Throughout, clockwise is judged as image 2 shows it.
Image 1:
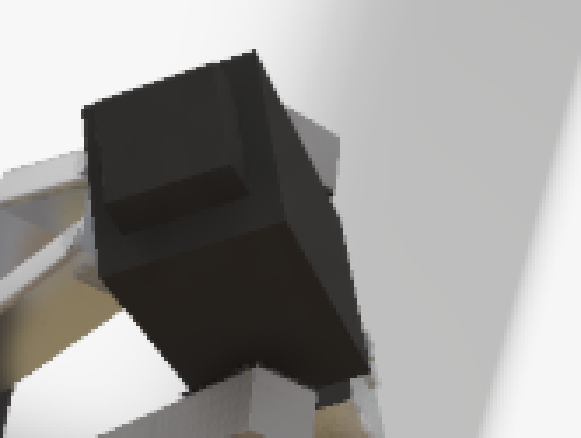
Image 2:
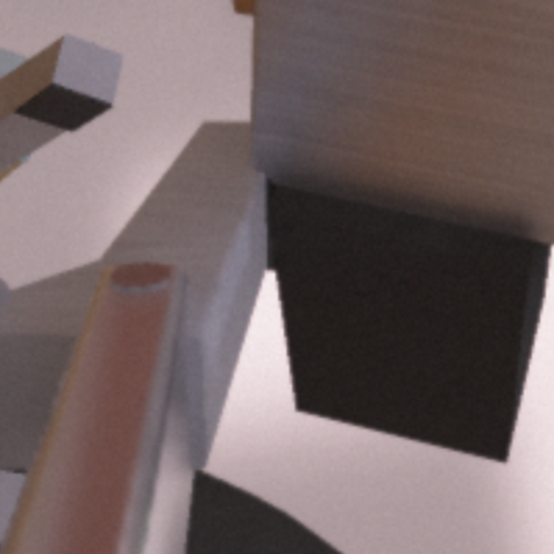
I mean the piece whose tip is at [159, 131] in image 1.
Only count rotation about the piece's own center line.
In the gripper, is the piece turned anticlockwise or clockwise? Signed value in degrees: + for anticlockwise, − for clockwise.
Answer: -14

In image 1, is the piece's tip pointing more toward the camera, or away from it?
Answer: toward
